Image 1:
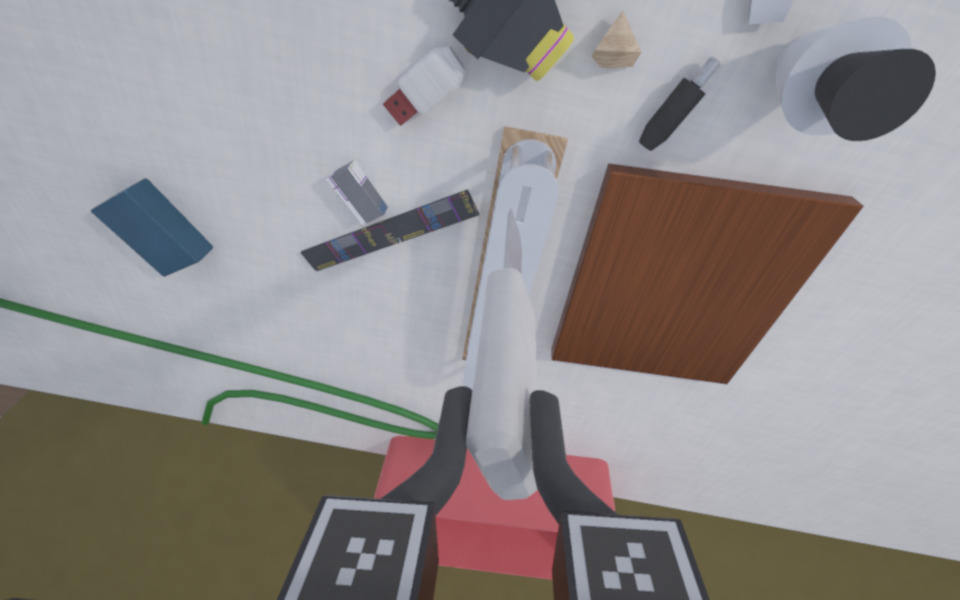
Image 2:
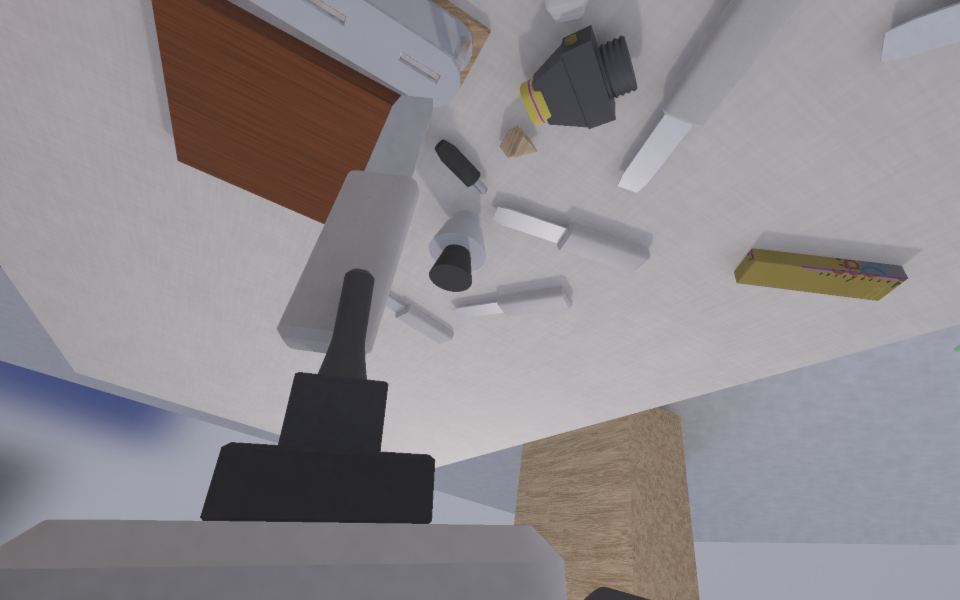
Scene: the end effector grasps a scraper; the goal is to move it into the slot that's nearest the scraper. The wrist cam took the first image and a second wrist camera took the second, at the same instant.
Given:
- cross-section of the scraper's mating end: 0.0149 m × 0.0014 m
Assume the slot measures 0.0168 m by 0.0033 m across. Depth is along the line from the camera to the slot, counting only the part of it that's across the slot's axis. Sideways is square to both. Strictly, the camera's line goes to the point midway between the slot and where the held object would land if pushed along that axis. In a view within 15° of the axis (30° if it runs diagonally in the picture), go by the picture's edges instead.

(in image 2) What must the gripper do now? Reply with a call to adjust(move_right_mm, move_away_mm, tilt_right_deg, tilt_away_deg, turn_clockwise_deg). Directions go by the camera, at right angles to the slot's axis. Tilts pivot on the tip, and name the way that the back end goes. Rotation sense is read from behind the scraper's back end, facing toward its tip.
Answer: adjust(-4.3, 3.5, -3, 0, 27)

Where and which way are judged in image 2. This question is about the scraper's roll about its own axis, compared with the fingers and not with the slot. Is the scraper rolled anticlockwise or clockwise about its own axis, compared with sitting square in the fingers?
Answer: Anticlockwise
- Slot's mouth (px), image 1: (522, 205)
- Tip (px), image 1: (515, 222)
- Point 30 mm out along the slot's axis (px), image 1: (521, 242)
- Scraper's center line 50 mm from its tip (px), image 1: (511, 301)
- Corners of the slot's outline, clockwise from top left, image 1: (522, 186), (530, 188), (522, 222), (514, 221)
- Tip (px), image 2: (417, 97)
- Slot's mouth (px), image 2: (419, 67)
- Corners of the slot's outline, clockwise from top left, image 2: (401, 52), (439, 75), (436, 82), (399, 59)
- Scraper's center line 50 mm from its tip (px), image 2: (383, 187)
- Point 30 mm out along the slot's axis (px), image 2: (398, 107)
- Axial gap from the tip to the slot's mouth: 23.2 mm
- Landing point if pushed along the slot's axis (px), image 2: (432, 67)
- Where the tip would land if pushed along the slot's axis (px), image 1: (517, 194)

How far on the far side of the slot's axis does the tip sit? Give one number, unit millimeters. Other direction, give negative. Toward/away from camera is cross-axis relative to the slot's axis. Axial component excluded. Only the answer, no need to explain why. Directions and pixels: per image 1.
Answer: -4.9

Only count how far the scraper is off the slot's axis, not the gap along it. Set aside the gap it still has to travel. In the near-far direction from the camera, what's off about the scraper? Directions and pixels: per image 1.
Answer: It's too near the camera.
